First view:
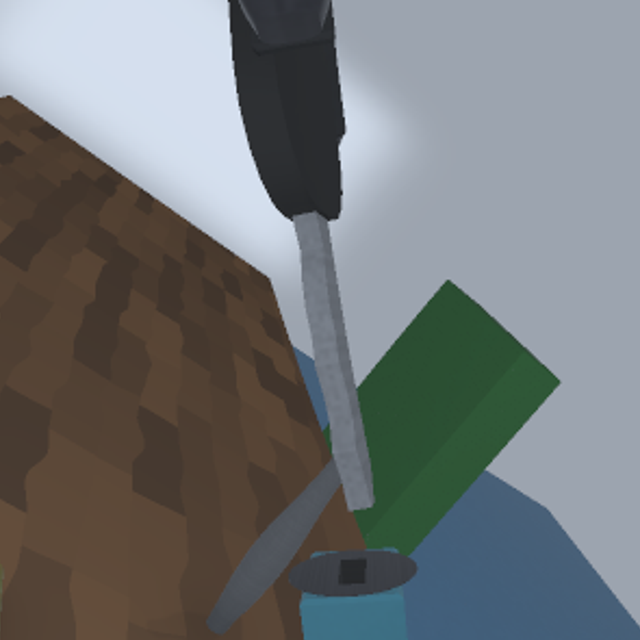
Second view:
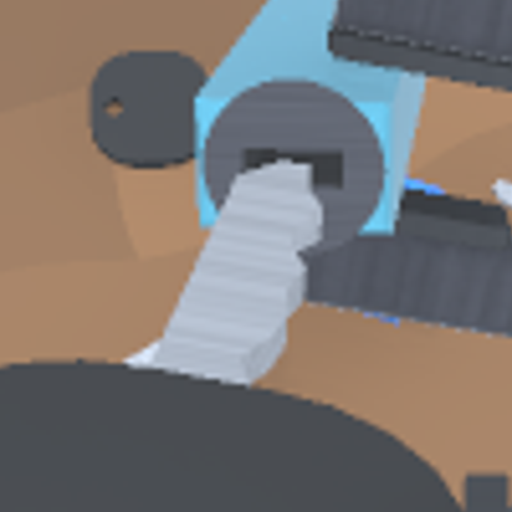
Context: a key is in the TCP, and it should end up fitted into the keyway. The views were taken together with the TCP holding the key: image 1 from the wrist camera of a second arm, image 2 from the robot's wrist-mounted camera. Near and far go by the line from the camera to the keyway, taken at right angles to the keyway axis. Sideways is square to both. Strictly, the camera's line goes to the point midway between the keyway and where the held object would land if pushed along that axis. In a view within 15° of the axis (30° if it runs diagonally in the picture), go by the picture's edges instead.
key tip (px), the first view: (361, 506)
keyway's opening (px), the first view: (352, 571)
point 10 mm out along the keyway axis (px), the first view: (343, 466)
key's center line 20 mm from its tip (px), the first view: (319, 284)
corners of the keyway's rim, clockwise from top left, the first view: (340, 560), (366, 558), (366, 583), (337, 585)
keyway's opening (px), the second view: (293, 168)
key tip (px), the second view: (294, 178)
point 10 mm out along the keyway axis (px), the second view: (271, 216)
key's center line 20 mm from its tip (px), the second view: (230, 342)
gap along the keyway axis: 6.5 mm
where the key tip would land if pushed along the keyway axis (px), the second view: (307, 148)
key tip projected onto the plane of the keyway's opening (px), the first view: (367, 574)
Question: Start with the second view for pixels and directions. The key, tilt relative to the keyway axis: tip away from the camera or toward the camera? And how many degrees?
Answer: 8 degrees toward
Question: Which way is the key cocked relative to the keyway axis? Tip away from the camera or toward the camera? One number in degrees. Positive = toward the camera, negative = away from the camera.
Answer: +8
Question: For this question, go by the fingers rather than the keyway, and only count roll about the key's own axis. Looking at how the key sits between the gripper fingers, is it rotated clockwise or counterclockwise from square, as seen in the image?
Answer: Clockwise
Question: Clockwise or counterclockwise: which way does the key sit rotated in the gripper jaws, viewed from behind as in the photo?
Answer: Clockwise
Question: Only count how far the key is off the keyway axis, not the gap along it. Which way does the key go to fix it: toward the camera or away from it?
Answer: Away from the camera, 1.6 mm.
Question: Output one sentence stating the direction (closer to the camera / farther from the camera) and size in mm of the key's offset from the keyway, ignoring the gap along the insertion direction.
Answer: The key is 1.6 mm closer to the camera.
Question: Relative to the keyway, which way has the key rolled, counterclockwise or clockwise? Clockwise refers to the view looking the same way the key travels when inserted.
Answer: clockwise
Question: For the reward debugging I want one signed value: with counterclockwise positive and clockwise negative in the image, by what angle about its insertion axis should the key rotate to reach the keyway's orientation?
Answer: 8°
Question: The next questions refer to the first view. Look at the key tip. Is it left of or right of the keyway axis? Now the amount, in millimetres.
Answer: 1.3 mm right
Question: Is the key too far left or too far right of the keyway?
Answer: right
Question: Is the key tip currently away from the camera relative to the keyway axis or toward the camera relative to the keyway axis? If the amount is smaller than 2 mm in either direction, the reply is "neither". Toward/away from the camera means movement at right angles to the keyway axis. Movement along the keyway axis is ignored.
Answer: neither
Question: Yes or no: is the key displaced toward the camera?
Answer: Yes
